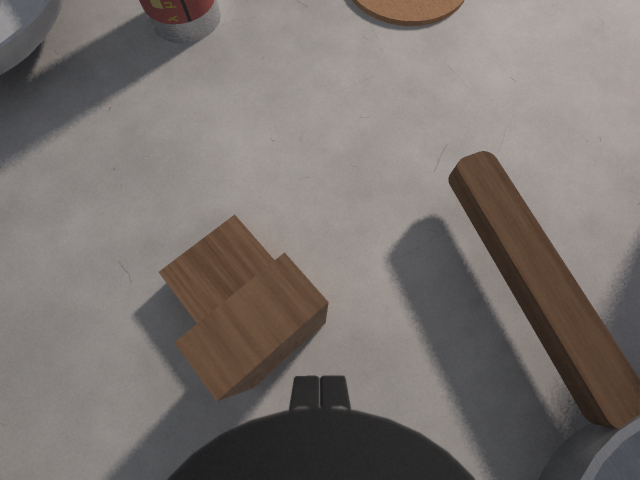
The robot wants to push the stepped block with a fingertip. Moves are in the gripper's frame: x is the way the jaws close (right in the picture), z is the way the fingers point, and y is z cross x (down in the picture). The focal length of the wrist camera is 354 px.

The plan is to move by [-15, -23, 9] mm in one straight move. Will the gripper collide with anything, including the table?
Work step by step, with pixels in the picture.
Path of the gripper's tip: [319, 403] to [278, 329]
Height above the table: 57 mm to 57 mm
After 12 mm, a finger hits the stepped block at [278, 347].
Answer: Yes.
